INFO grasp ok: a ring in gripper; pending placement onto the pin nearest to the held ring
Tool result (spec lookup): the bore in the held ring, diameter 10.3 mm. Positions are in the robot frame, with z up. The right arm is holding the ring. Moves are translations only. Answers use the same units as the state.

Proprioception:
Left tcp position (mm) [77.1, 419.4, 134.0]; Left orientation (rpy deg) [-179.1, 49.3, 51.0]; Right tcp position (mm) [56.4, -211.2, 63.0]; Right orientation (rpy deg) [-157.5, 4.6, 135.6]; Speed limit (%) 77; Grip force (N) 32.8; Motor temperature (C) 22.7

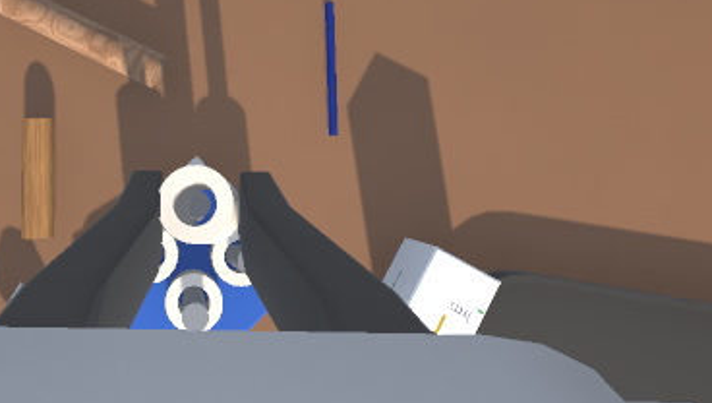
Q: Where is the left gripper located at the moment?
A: [77.1, 419.4, 134.0]
